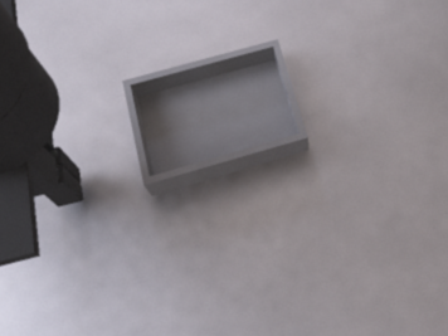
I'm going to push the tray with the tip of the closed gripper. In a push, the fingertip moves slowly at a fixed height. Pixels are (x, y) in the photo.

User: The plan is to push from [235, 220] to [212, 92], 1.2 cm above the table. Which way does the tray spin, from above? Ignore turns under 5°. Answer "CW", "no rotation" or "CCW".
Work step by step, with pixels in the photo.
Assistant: In the photo, it goes mostly up.
The center of mass is at [217, 117].
The push's line passes through the center of mass.
Pushing up, through the center of mass, slides it with almost no turn.
Answer: no rotation
